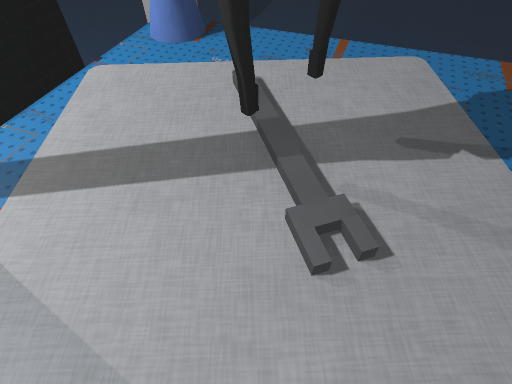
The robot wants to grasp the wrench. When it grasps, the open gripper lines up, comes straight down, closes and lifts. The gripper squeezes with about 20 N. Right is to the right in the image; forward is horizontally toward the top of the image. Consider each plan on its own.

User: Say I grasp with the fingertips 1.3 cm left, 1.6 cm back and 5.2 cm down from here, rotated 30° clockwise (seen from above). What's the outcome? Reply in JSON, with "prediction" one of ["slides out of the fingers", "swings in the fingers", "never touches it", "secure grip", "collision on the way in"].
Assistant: {"prediction": "secure grip"}

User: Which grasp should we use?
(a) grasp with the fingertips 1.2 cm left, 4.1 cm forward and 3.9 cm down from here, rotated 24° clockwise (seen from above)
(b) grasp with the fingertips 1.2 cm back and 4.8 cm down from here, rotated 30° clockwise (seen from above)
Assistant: (b)

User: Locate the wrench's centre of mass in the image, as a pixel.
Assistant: (283, 150)

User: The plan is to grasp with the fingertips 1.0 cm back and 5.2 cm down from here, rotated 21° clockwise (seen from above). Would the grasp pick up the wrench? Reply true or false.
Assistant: true

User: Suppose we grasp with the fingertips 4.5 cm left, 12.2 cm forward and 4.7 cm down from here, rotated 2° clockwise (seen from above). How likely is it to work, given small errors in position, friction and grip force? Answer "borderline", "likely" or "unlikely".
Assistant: unlikely

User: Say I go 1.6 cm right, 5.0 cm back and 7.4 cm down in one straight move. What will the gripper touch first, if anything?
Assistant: The table

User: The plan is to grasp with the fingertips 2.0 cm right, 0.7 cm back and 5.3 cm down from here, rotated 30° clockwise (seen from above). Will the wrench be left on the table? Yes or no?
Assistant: No
